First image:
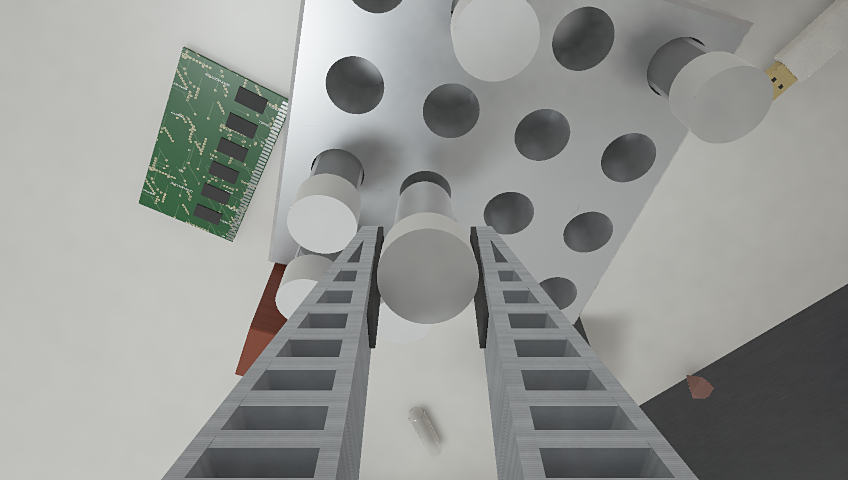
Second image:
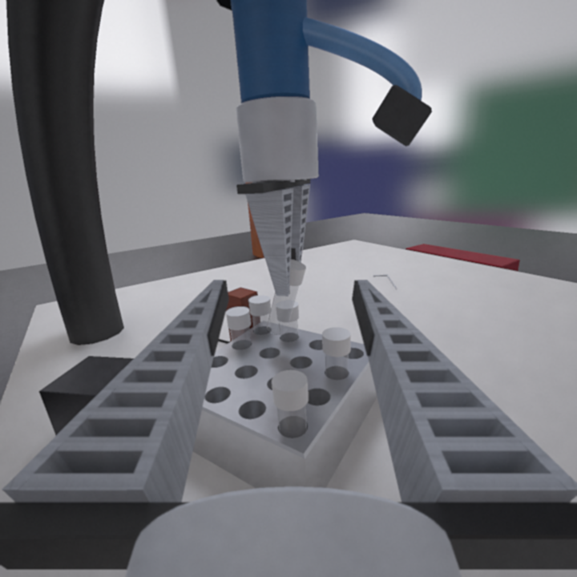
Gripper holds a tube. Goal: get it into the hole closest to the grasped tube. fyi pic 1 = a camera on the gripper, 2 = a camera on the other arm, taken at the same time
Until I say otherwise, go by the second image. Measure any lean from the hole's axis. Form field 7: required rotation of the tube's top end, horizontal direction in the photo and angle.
Left, 16°
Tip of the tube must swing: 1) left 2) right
2
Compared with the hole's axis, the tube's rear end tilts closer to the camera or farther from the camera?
closer
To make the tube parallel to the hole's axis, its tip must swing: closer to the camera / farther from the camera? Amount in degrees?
closer, 7 degrees
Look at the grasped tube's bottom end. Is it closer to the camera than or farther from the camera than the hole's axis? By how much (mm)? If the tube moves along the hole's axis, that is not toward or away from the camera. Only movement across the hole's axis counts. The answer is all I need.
closer, 3 mm
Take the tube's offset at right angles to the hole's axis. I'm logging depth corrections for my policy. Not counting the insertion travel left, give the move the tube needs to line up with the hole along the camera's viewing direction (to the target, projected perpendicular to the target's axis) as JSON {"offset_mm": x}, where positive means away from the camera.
{"offset_mm": 3}
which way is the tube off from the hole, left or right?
right
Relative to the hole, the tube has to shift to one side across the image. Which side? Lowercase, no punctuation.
left
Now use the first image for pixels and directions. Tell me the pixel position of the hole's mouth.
[425, 194]
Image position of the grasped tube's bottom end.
[424, 208]
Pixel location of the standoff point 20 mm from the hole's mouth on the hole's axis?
[425, 221]
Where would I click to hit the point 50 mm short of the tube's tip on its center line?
[426, 253]
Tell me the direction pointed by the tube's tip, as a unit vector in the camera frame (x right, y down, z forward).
[-0.01, -0.29, 0.96]
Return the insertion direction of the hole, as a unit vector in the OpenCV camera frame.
[0.00, -0.57, 0.82]
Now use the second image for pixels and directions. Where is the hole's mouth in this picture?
[269, 352]
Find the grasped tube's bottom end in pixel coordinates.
[276, 329]
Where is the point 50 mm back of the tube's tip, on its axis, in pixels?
[288, 282]
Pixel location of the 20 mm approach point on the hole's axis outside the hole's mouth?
[267, 334]
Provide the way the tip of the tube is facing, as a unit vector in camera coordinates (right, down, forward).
[-0.23, 0.88, 0.42]
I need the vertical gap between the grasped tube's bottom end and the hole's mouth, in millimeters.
26 mm
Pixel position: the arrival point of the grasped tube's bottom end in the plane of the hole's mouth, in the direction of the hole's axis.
[278, 353]
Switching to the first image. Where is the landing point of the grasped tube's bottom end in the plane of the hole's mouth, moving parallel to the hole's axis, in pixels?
[424, 173]
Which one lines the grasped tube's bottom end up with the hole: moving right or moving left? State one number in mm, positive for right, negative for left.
0
